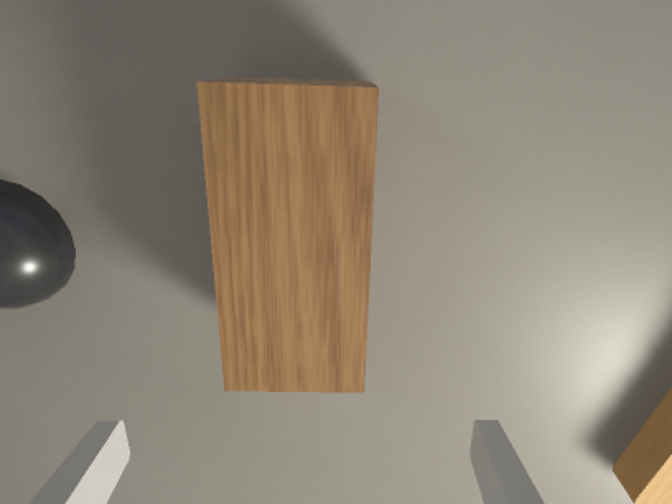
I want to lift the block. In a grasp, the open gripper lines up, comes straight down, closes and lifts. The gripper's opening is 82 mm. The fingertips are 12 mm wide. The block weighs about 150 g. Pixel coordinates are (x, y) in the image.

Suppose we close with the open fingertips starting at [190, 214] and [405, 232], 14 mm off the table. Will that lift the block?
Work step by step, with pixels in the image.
Way in: clear.
The fingers overlap it by 34 mm from their tips.
Width at the pads: 50 mm
Once gripped, the pads press on it head-on.
Weight: about 150 g
Center of mass: [298, 234], 1 mm horizontally from the middle of where it's gripped
The pads can hold that.
Answer: Yes
